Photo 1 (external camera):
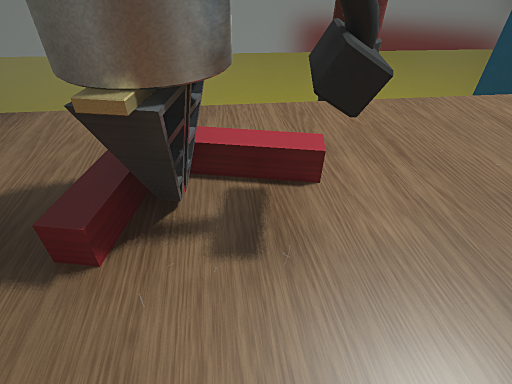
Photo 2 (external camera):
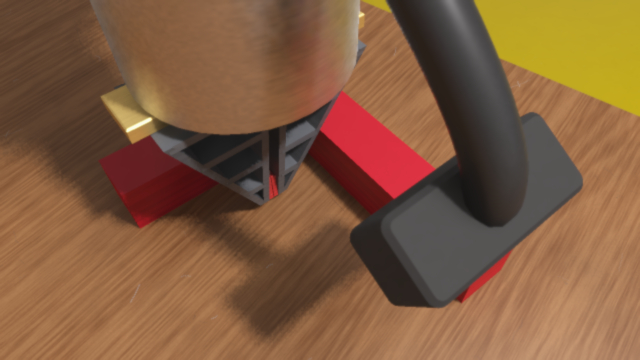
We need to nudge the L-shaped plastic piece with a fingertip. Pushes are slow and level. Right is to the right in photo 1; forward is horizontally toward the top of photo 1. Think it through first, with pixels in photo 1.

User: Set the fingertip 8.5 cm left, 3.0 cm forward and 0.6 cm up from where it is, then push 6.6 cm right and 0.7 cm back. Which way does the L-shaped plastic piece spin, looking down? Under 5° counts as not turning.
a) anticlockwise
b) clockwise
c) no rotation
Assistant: Center of mass: (186, 165)
Path: (55, 156) to (151, 163)
The line of the push goes through the center of mass.
That leaves almost no lever to turn it.
Answer: c
